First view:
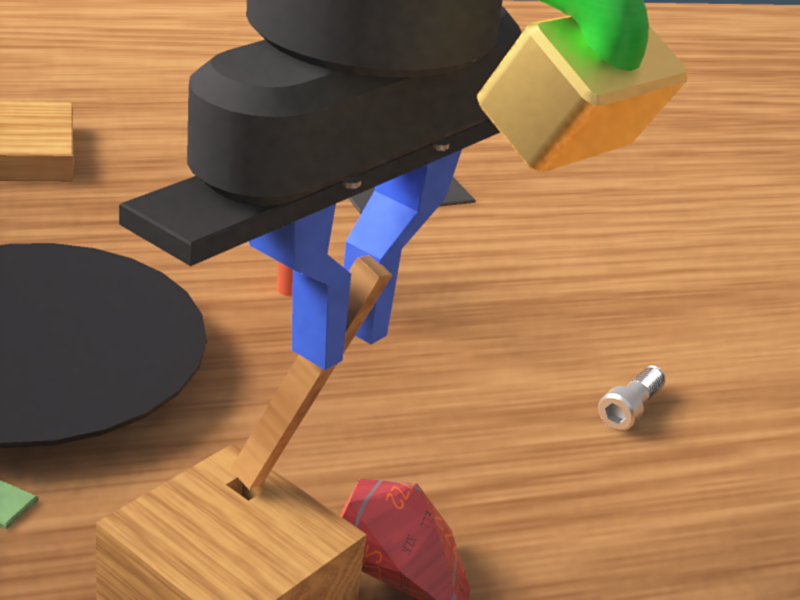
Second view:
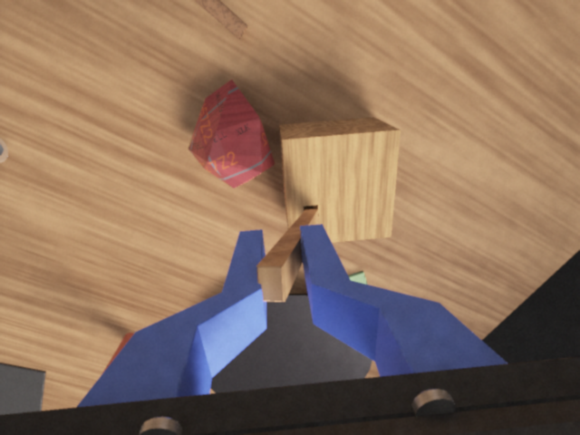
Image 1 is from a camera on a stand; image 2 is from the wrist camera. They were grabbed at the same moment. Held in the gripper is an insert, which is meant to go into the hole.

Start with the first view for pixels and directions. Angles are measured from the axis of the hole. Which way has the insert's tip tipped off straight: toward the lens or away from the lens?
Away from the lens, by 2°.

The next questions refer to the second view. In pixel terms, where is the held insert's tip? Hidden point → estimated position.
[312, 218]

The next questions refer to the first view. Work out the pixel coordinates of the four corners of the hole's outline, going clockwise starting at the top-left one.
[225, 484], [243, 473], [266, 489], [248, 500]

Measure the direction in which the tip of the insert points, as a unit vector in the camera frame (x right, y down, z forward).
[-0.47, 0.74, 0.48]

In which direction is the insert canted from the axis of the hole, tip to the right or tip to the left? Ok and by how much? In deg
21 degrees left

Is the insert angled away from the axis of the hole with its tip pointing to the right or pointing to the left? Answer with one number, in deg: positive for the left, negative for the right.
21

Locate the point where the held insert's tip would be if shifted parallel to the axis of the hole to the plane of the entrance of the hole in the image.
[245, 486]

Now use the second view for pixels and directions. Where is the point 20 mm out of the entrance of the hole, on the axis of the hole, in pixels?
[316, 234]

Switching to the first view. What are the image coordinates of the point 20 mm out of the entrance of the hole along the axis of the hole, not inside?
[249, 434]

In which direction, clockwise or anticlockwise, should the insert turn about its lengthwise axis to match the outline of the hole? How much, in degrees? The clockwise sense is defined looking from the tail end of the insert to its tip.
0 degrees

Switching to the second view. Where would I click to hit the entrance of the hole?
[311, 214]

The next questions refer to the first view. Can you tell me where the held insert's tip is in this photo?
[246, 476]

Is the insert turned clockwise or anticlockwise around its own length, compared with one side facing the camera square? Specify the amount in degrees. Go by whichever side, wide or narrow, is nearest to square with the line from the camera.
25 degrees clockwise

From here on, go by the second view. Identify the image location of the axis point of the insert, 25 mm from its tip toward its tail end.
[304, 229]

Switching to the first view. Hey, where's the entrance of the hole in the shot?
[245, 487]

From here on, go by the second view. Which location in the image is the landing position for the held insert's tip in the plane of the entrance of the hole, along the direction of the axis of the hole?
[311, 214]
